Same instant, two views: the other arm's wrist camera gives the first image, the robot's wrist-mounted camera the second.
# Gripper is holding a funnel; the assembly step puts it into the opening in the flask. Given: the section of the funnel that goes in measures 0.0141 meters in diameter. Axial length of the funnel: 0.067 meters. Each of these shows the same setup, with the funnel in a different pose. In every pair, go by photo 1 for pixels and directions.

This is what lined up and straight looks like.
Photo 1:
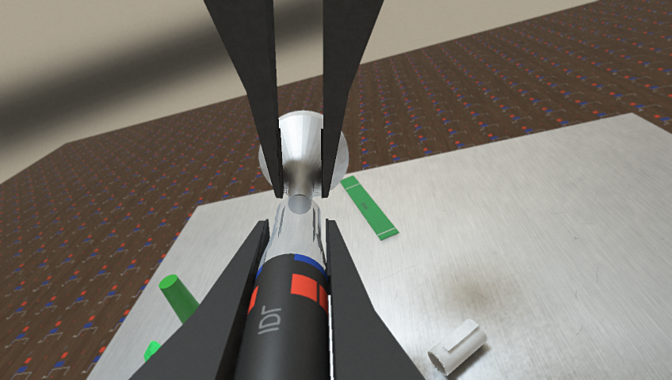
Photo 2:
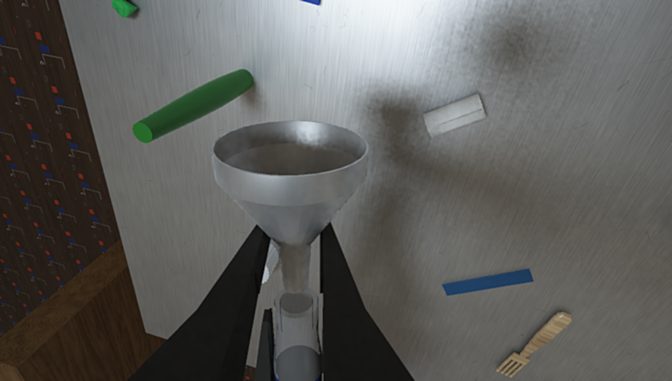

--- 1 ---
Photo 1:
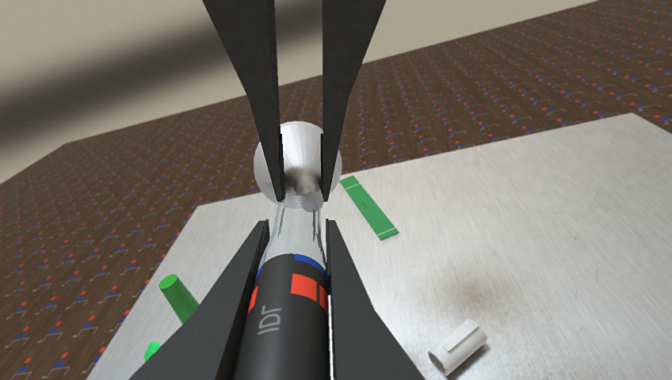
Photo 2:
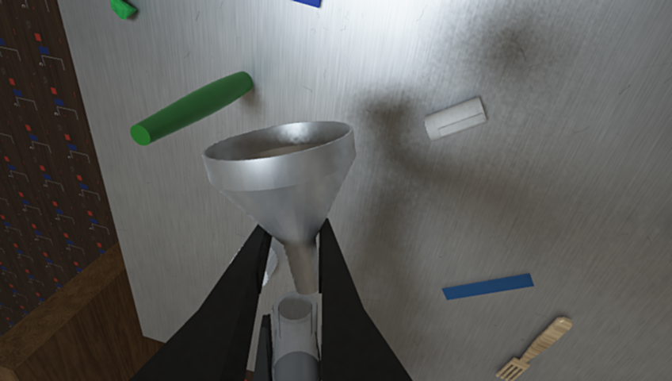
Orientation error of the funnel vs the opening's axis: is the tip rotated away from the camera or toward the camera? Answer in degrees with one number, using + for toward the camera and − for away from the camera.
7.6
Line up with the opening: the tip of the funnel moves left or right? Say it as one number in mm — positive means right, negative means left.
-6.1
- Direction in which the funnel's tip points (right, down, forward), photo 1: [0.21, 0.35, -0.91]

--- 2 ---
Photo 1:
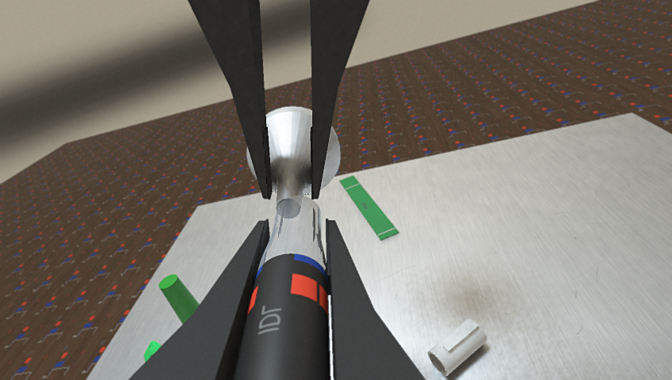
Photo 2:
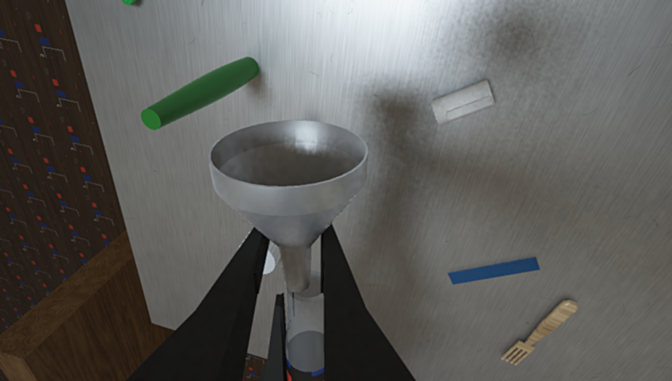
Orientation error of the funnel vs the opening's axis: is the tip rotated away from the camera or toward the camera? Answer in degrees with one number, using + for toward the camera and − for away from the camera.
-2.4
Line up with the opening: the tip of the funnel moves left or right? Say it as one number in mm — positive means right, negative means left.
5.1
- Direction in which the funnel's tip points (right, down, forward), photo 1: [0.05, 0.50, -0.86]

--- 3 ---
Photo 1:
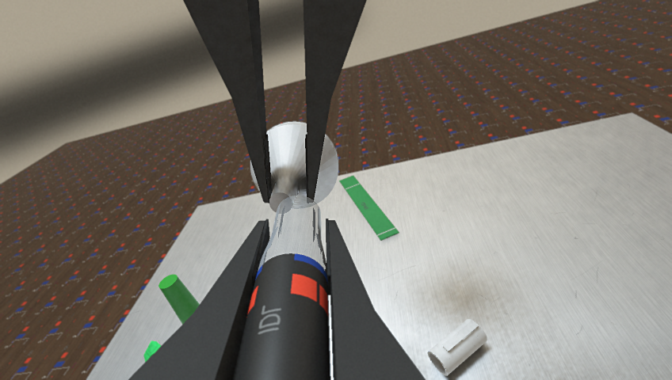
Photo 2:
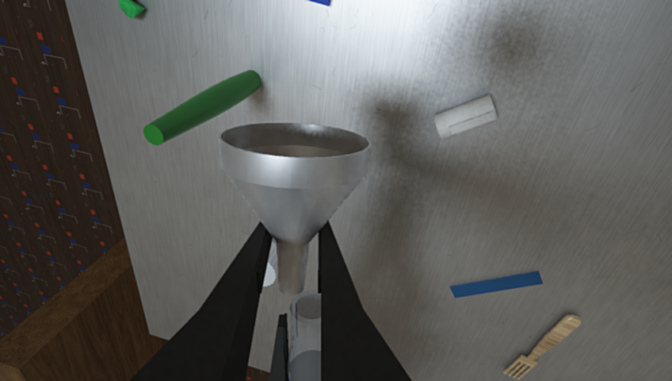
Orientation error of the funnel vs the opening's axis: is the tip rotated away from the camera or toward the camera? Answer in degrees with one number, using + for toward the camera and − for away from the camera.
6.2
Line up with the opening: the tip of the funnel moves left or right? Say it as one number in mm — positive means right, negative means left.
9.1
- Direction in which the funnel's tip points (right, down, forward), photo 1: [-0.01, 0.35, -0.94]
